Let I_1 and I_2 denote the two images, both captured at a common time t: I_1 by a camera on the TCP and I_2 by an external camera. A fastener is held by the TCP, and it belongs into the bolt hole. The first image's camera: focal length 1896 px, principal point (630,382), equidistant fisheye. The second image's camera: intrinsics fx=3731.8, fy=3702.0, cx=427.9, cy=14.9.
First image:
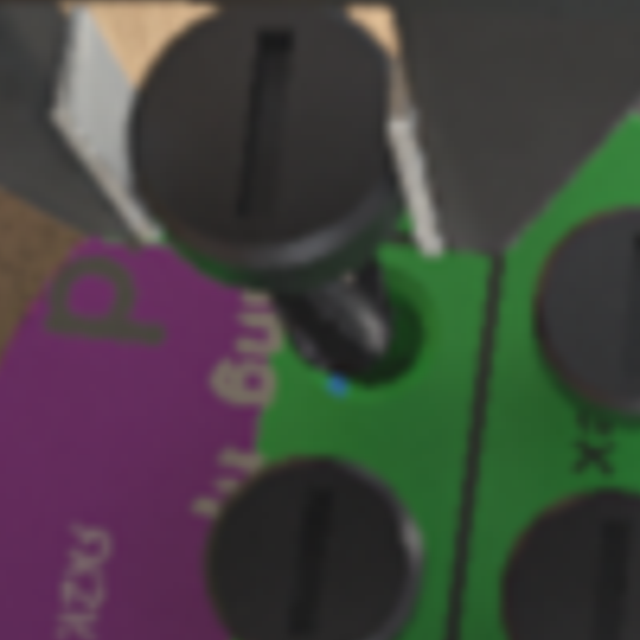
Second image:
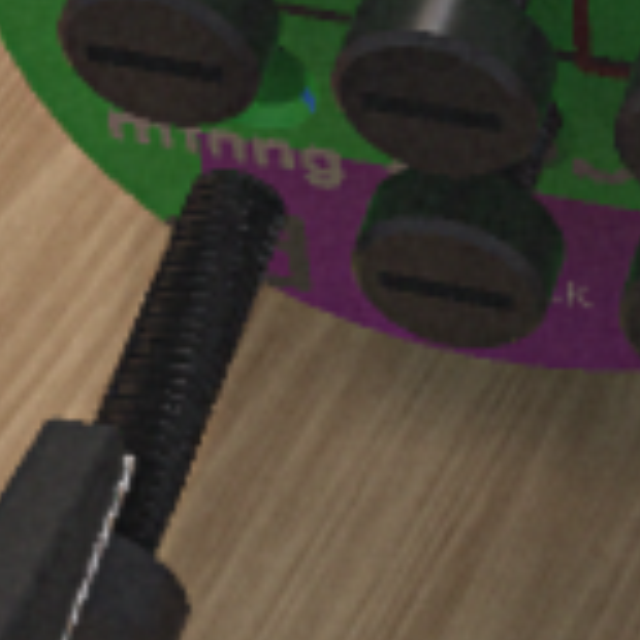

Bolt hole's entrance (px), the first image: (369,331)
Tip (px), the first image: (341,326)
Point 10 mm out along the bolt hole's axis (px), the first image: (362,309)
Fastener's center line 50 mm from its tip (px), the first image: (285,175)
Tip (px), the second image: (240,200)
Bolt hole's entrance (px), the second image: (250,80)
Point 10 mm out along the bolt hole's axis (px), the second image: (224,143)
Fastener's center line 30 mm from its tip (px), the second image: (157,405)
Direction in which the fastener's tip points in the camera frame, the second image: [0.27, -0.72, 0.64]
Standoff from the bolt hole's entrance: 16.8 mm
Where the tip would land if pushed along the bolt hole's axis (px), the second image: (283,92)
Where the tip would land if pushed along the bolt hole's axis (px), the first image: (354,362)
